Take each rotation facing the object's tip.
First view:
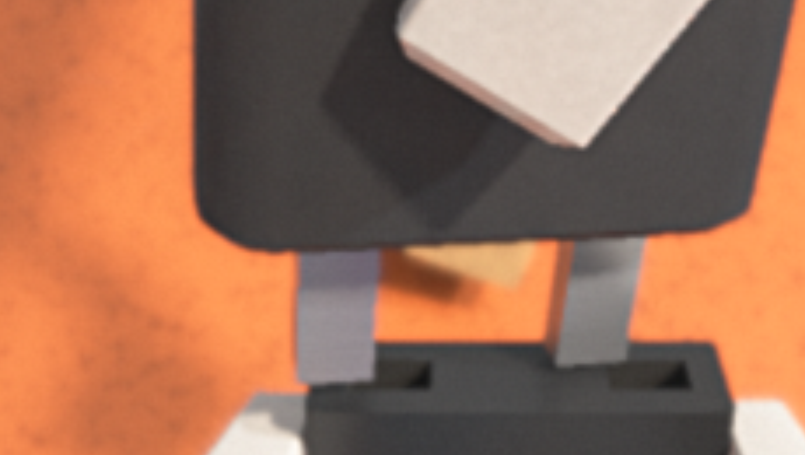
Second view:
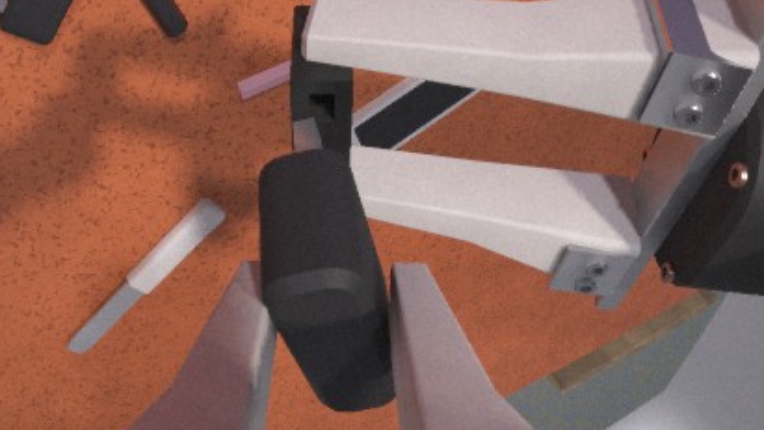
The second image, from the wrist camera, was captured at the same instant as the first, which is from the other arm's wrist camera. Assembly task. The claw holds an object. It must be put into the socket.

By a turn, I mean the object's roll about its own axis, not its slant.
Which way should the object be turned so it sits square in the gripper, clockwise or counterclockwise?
Counterclockwise
